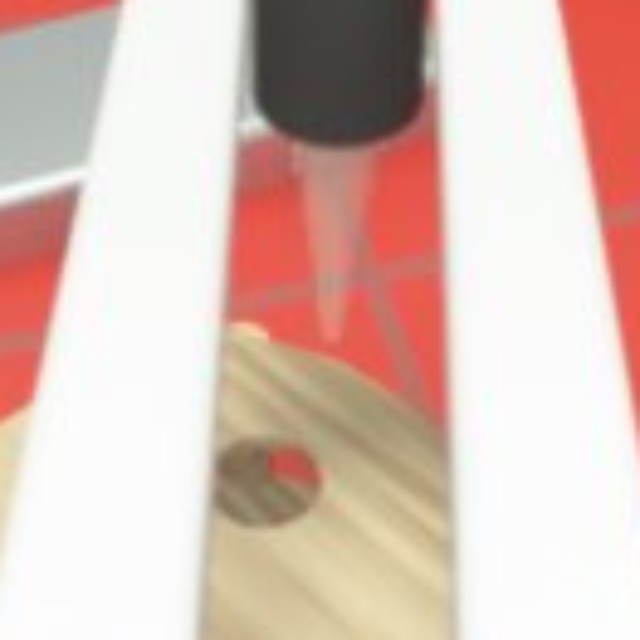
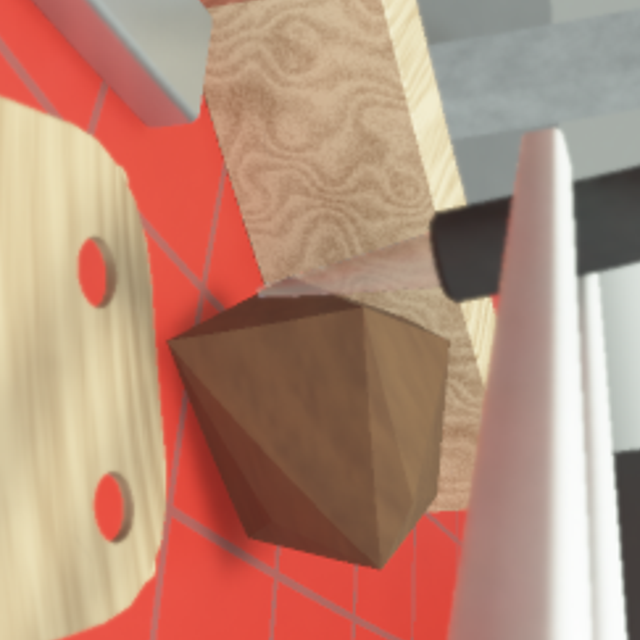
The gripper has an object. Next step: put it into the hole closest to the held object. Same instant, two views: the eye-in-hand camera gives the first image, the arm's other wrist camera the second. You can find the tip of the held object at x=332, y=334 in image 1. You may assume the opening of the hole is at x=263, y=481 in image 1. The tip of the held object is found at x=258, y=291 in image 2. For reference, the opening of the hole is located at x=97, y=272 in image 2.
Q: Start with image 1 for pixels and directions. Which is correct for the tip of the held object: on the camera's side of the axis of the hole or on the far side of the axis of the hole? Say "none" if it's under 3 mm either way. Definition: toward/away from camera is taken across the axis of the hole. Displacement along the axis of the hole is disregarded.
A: none
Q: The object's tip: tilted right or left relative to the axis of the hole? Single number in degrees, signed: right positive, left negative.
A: -1
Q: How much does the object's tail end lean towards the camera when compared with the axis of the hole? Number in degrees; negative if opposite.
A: -7
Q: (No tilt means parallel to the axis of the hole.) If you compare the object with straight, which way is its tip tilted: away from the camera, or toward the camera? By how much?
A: Toward the camera, 7 degrees
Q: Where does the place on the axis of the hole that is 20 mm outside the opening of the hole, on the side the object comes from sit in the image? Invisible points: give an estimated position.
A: x=259, y=345
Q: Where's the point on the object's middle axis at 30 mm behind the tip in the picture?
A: x=339, y=26
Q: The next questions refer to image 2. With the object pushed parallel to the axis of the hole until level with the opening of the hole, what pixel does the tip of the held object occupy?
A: x=115, y=299
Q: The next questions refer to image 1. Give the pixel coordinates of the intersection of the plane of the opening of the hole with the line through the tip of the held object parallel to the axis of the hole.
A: x=329, y=478
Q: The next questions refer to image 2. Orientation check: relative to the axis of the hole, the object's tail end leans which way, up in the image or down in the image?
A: up
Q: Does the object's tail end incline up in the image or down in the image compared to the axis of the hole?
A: up
